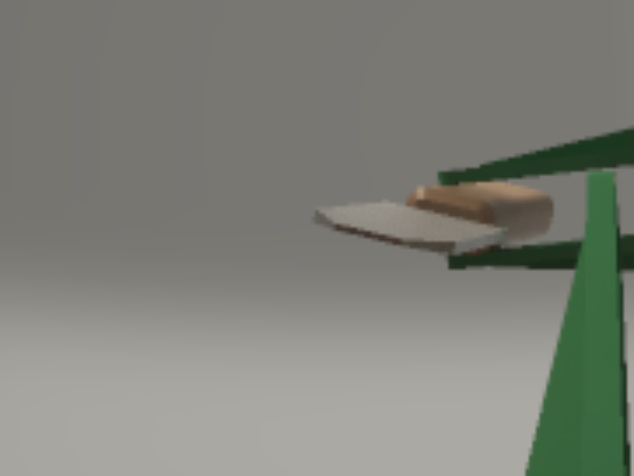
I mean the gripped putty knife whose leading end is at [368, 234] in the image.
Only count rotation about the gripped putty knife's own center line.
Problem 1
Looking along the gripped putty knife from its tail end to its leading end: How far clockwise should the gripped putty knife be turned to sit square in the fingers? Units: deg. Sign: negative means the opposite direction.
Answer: 19

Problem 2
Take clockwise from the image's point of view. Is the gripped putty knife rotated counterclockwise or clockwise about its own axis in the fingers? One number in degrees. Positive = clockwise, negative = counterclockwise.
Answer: 19
